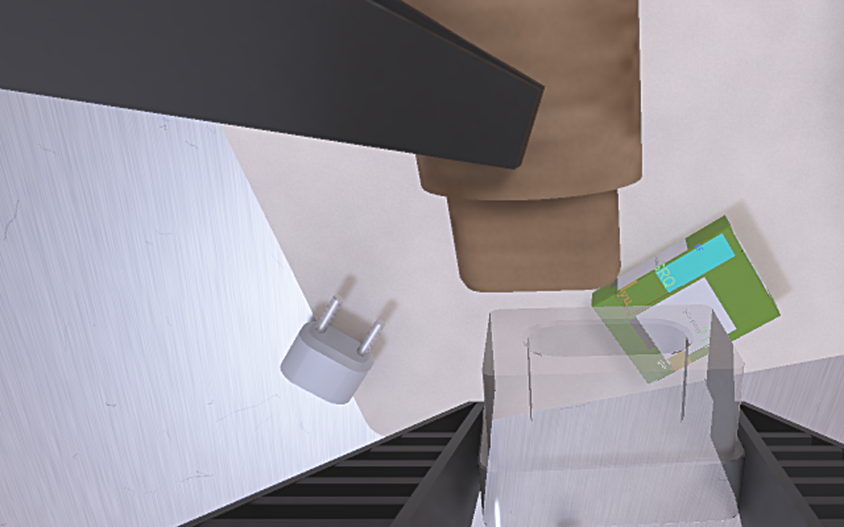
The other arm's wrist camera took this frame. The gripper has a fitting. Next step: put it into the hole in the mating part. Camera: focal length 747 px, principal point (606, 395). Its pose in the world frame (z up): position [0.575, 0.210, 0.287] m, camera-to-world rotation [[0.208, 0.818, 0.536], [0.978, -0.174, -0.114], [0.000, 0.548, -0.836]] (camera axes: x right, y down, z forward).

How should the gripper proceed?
Tilt the fitting's tail end 3 deg to the right and 5 deg away from the viewer, pivoting on its tip. Turn it 7 deg anticlockwise, as seen from its tail end. Shift the fitting 9.0 mm to the right and 5.8 mm away from the viewer. Then slide it straight in.
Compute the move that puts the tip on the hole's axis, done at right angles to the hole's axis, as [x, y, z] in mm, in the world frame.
[2.5, 8.4, -6.1]
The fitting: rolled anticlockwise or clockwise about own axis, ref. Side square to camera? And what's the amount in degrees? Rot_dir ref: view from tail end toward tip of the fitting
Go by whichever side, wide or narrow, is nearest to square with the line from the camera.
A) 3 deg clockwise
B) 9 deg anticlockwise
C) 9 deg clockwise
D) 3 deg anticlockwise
C
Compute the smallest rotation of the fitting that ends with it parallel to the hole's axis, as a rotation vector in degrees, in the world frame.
[-1, -5, -3]
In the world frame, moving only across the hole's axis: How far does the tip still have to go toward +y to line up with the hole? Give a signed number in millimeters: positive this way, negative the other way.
8.4
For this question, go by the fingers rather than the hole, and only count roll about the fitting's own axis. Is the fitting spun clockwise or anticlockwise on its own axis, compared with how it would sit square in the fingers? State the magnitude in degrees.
5 deg anticlockwise
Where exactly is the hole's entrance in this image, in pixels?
(608, 336)
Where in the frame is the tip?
(541, 276)
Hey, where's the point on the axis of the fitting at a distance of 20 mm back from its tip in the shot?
(524, 115)
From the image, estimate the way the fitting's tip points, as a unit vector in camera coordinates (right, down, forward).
[0.05, 0.84, 0.54]
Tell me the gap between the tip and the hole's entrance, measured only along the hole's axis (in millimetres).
11.0
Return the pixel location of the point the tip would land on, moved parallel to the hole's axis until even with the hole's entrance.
(543, 353)
